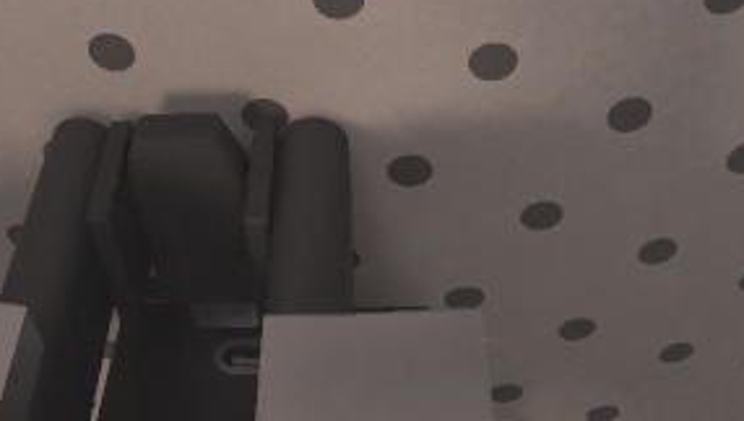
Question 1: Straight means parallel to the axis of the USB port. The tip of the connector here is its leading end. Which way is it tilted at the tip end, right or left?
right
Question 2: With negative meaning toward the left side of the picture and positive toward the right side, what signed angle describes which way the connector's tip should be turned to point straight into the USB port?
-2.0°
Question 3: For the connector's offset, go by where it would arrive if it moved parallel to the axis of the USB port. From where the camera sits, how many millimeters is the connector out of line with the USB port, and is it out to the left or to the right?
2.9 mm, to the left
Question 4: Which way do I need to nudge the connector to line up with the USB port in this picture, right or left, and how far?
Right, 2.9 mm
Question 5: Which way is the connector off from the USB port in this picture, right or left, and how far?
Left, 2.9 mm
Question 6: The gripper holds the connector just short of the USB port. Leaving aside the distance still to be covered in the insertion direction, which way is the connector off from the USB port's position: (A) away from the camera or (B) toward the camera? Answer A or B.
A
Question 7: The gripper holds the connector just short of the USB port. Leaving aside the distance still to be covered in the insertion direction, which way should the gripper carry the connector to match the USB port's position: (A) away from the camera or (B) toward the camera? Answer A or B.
B
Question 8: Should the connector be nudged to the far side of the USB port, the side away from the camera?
No
